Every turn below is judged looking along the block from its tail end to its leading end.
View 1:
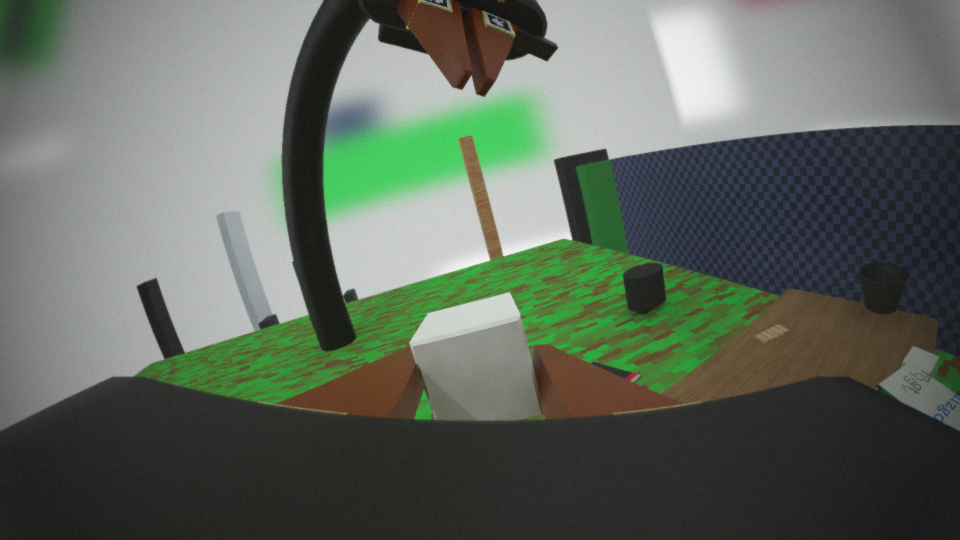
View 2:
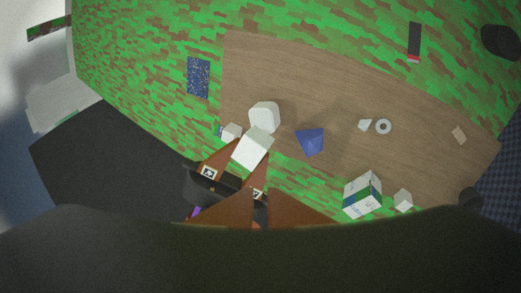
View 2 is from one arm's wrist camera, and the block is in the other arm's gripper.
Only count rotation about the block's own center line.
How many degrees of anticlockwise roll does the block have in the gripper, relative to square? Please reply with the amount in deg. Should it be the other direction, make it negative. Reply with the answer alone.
15

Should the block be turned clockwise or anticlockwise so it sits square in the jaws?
clockwise
